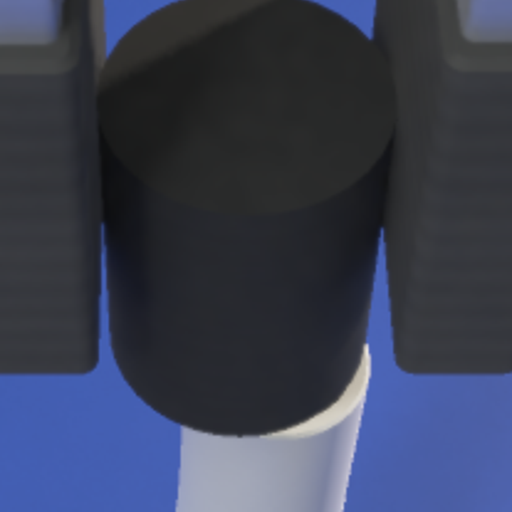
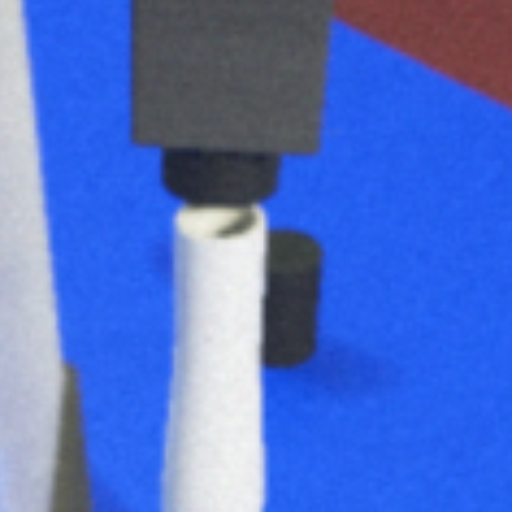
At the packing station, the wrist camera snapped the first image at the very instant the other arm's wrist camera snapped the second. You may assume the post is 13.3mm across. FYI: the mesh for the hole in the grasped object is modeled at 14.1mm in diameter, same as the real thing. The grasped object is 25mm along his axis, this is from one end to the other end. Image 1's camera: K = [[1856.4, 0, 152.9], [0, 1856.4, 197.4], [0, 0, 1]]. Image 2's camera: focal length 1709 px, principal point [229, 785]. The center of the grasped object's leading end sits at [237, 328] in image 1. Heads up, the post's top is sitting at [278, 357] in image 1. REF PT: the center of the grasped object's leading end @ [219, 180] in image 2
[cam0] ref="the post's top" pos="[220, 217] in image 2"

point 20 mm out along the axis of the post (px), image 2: [224, 89]
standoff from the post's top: 4 mm
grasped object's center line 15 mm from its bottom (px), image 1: [242, 195]
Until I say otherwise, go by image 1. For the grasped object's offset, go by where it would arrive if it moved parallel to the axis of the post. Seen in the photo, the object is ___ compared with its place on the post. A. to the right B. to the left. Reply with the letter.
B
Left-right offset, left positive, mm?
3 mm
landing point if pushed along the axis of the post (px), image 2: [218, 206]
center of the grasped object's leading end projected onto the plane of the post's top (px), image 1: [234, 360]
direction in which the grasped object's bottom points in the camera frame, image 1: [0.01, 0.62, 0.78]
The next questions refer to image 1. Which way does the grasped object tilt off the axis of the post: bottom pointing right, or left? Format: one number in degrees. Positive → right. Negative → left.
1.7
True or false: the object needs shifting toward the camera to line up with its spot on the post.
False
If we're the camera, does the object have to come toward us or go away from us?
away from us
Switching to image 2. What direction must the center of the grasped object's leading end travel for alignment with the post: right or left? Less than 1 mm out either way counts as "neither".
neither
